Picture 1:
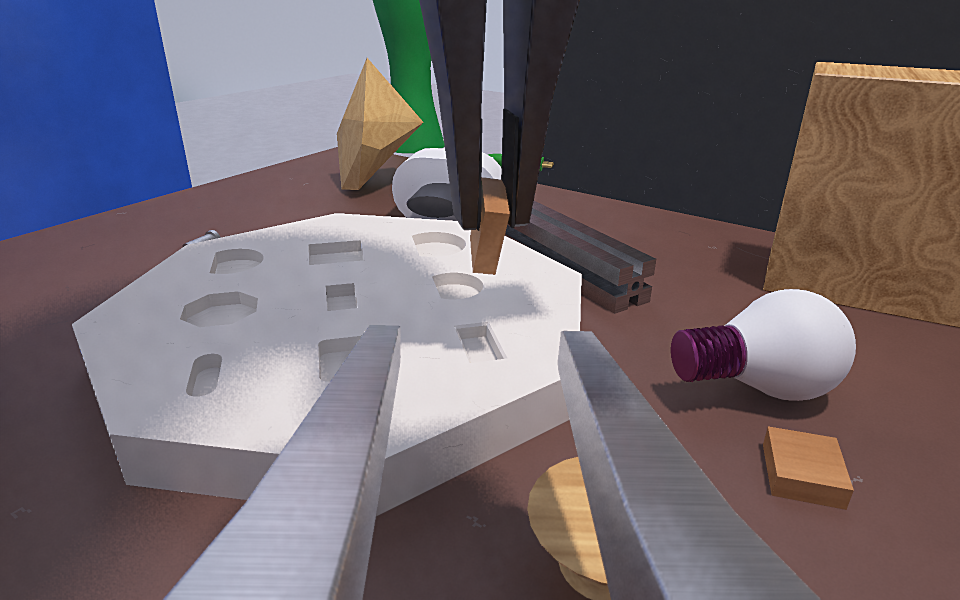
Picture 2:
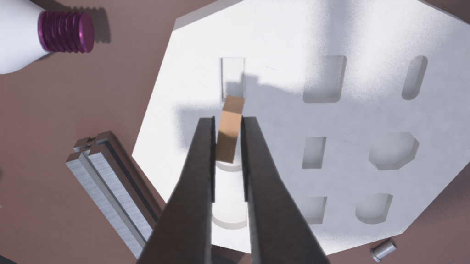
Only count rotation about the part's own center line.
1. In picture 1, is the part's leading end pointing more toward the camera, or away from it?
Away
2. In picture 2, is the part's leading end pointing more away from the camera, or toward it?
Away
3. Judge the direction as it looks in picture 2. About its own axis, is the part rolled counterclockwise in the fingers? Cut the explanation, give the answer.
No
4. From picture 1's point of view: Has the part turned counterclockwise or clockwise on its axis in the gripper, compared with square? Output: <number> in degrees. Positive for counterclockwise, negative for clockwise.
-10
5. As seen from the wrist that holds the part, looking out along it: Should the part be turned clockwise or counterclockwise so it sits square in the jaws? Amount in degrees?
Counterclockwise, 10°
